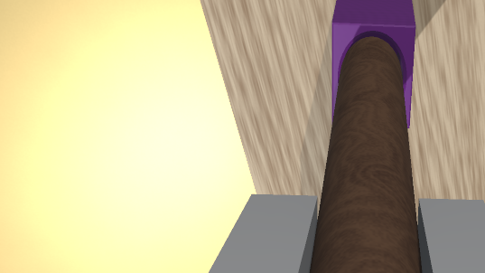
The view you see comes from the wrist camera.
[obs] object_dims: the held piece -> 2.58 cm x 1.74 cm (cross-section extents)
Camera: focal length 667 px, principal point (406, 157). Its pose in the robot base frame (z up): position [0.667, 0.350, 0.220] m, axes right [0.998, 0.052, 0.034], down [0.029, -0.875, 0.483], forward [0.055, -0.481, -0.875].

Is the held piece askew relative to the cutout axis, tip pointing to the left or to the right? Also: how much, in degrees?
0°

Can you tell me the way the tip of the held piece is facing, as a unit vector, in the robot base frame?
[0.00, -0.05, -1.00]

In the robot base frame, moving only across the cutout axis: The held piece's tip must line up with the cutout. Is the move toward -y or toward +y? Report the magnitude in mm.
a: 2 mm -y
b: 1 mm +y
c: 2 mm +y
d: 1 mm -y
a

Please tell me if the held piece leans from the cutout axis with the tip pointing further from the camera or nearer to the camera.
Further

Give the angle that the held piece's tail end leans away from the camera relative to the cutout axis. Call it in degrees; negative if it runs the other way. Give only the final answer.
-3

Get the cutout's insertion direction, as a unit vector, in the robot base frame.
[0.00, 0.00, -1.00]

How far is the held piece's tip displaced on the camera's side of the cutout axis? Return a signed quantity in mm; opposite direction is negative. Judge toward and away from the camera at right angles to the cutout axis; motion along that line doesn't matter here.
2

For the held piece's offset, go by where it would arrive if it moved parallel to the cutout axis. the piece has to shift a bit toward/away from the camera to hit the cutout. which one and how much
away, 2 mm

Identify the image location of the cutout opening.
(372, 78)

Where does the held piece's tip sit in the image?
(370, 82)

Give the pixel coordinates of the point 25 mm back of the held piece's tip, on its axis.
(370, 117)

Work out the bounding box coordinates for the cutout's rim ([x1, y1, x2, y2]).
[341, 34, 403, 119]

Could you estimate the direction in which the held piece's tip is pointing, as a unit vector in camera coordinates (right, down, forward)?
[-0.04, -0.44, 0.90]

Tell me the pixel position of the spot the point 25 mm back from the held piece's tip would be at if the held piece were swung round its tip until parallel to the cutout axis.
(369, 121)

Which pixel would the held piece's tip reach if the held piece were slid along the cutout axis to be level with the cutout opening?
(371, 71)
